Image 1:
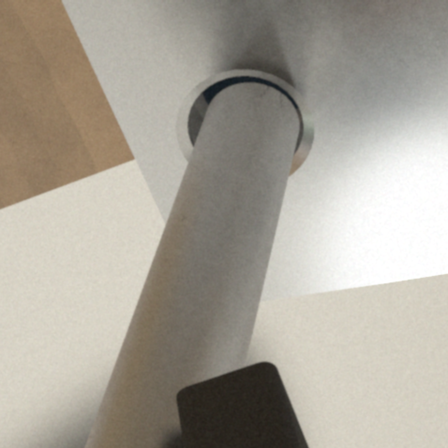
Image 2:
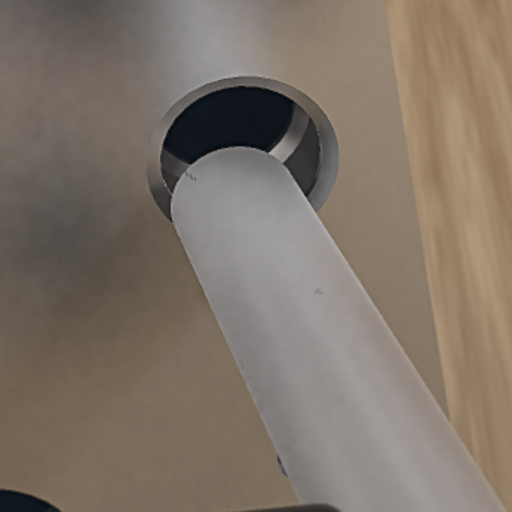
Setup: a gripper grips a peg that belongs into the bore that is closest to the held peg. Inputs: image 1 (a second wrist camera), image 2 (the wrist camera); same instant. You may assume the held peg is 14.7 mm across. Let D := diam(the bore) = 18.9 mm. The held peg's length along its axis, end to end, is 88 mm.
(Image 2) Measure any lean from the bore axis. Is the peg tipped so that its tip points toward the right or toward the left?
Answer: Its tip points toward the left.
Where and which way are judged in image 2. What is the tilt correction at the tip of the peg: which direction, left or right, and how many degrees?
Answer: Right, 5°
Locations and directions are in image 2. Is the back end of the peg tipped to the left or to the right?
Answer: right
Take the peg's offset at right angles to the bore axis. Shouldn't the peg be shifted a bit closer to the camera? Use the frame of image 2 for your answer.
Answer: Yes
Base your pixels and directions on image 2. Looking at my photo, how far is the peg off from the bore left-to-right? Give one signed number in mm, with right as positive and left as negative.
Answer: -3 mm
